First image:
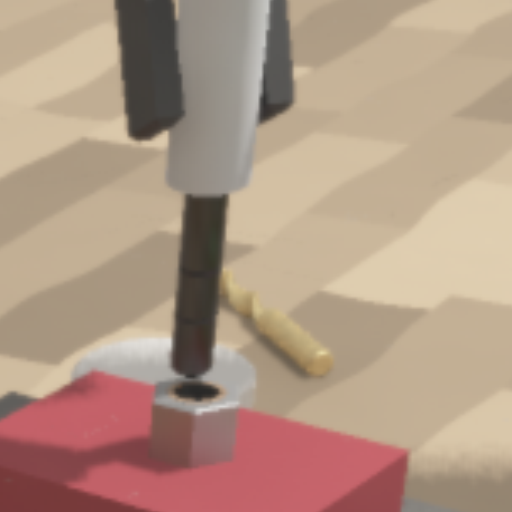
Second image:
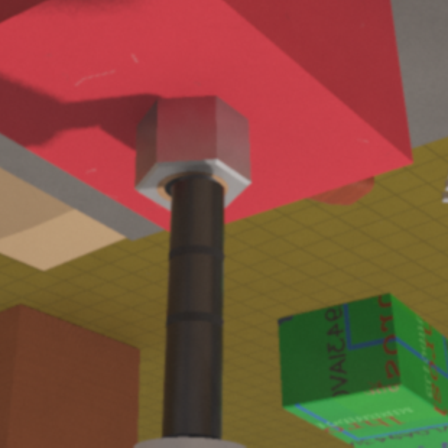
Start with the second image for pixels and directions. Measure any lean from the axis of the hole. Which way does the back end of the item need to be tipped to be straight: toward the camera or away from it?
The back end needs to be tipped toward the camera.
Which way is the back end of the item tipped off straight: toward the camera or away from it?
The back end is tipped away from the camera.
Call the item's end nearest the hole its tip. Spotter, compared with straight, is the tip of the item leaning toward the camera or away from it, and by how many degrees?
Toward the camera, 4°
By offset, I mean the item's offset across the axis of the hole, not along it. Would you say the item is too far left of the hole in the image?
No
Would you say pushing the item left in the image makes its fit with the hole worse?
No
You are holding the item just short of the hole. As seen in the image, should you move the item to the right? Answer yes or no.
No
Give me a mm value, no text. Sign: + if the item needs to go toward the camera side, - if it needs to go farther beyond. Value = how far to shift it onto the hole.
-5
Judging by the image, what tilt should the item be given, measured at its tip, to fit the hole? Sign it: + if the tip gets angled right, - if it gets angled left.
-2°
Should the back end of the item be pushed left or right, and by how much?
Right, 2°
